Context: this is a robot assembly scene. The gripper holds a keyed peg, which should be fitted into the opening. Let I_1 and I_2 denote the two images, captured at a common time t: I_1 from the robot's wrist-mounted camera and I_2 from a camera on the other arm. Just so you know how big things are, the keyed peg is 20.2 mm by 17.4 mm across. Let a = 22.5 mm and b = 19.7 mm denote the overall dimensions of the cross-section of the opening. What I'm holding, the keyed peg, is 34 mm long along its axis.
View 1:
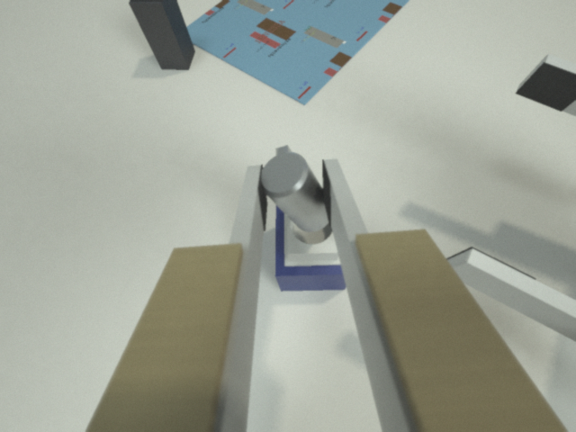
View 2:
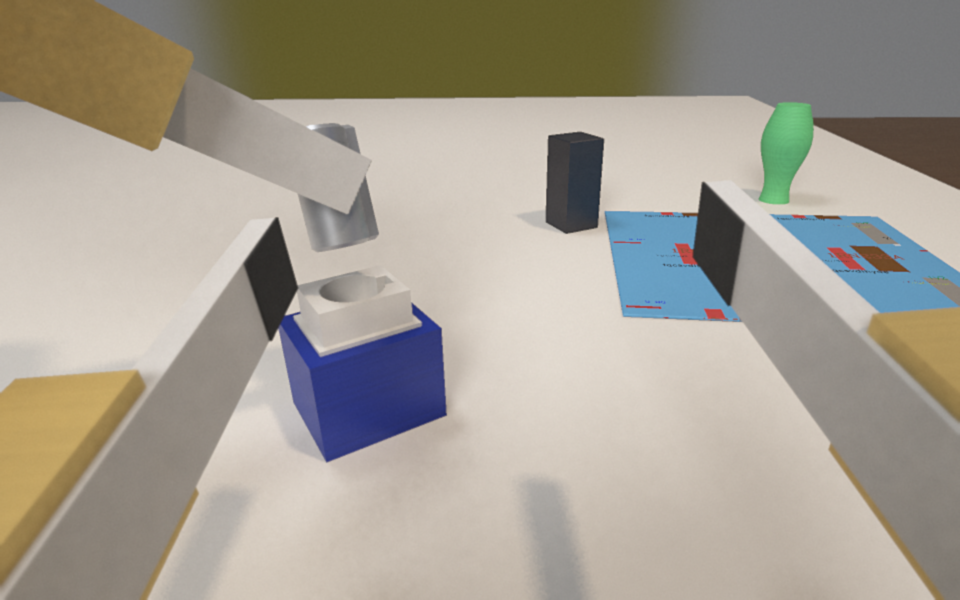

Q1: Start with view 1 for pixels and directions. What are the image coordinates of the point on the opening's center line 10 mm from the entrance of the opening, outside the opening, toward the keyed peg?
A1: [312, 214]
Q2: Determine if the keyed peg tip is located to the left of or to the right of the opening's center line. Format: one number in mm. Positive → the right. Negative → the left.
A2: 0.5
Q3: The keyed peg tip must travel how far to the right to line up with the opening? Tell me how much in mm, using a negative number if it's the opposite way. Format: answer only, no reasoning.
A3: -0.5
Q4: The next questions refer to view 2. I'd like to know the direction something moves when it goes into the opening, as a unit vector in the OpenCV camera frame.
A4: [0.02, 0.89, 0.45]
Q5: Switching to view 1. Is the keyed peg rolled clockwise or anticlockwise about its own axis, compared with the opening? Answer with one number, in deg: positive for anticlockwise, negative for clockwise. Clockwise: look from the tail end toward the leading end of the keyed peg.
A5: 3
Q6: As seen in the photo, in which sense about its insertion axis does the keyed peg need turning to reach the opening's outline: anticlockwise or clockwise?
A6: clockwise
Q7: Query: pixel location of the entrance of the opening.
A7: [311, 223]
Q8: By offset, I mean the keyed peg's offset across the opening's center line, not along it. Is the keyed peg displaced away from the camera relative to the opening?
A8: No
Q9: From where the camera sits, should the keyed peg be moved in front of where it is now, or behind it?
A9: behind
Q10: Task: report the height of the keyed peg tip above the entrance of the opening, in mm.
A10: 14.0
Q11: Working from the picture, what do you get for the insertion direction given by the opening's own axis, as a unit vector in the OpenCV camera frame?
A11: [0.06, 0.43, 0.90]
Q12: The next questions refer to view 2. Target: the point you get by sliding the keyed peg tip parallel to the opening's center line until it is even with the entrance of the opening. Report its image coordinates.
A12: [347, 289]
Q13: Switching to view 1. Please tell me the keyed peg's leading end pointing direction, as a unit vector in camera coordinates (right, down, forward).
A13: [0.37, 0.39, 0.84]
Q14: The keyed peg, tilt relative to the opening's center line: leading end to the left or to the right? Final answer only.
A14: right
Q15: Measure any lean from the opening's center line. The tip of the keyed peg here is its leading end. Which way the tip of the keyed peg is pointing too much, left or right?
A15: It points too much to the right.
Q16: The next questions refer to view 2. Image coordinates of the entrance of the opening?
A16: [352, 287]
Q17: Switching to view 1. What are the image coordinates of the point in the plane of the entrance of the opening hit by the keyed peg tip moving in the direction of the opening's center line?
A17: [312, 226]
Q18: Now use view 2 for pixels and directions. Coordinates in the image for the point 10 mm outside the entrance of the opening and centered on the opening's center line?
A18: [348, 257]
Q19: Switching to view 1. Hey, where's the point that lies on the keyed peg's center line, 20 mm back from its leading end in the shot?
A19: [296, 192]
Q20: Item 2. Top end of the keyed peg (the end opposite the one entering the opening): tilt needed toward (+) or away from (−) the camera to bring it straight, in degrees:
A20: -2°
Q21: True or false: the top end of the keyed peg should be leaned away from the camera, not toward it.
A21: True
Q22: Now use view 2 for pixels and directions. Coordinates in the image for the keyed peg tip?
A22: [341, 246]
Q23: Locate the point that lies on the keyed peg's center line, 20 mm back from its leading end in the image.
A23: [325, 179]
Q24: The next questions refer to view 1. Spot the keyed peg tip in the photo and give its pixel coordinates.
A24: [313, 213]
